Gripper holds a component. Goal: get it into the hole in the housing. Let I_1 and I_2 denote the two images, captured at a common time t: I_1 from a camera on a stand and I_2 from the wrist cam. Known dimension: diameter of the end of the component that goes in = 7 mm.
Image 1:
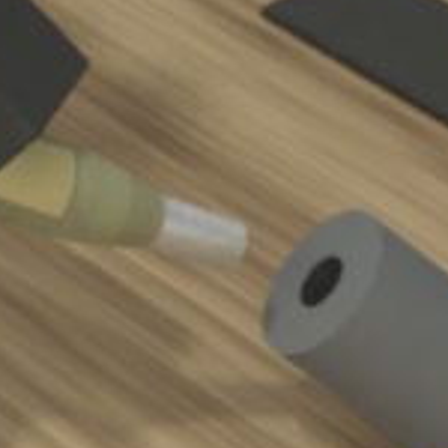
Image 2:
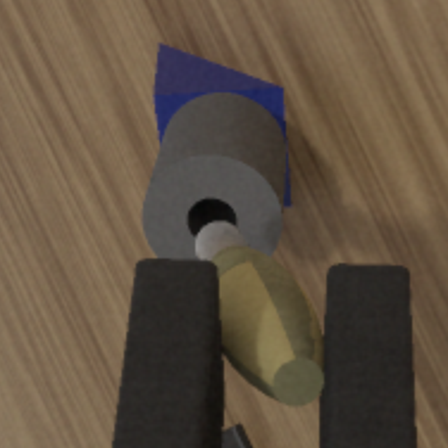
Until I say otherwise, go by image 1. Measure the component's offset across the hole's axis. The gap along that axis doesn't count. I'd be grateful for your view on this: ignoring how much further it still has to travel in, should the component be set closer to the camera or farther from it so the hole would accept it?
farther
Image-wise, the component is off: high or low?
Low
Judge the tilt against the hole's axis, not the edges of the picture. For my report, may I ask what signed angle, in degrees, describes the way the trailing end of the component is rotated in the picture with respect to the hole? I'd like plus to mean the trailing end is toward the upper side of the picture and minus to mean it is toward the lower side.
-16°
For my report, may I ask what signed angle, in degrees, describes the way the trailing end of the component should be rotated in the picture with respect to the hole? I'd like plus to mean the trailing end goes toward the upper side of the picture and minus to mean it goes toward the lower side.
+16°
